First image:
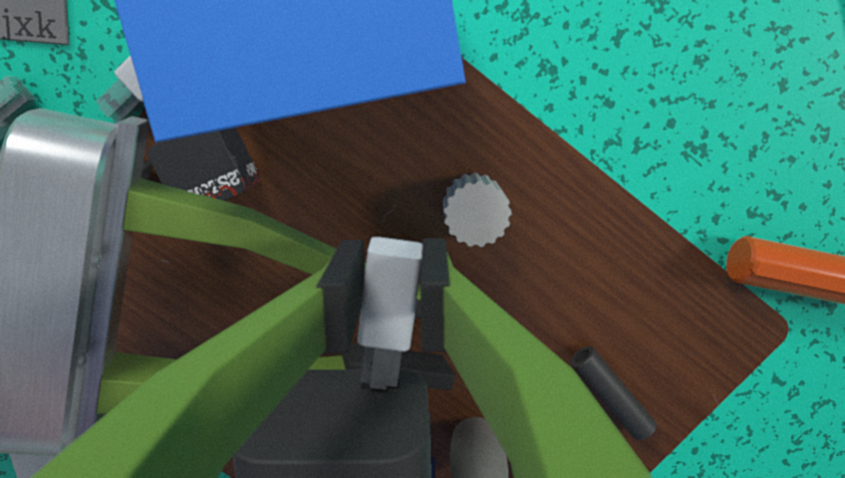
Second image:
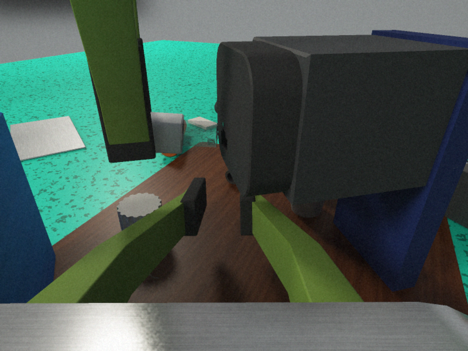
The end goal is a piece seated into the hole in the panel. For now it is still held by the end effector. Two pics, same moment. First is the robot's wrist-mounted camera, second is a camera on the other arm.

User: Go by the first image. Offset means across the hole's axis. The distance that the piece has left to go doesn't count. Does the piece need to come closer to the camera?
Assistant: No.
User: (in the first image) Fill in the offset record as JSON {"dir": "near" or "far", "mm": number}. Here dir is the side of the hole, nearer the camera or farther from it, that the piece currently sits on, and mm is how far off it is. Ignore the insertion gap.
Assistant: {"dir": "near", "mm": 3.6}
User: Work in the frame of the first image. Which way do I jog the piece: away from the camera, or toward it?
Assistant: away
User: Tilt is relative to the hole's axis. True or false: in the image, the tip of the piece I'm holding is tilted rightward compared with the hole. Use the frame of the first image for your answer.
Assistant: False
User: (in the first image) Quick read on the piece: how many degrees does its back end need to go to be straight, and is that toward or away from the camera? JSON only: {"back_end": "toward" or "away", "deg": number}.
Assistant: {"back_end": "away", "deg": 6}
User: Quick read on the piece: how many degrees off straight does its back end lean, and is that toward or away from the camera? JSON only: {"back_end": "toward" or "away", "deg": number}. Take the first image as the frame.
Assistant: {"back_end": "toward", "deg": 6}
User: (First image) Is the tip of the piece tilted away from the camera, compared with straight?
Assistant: Yes
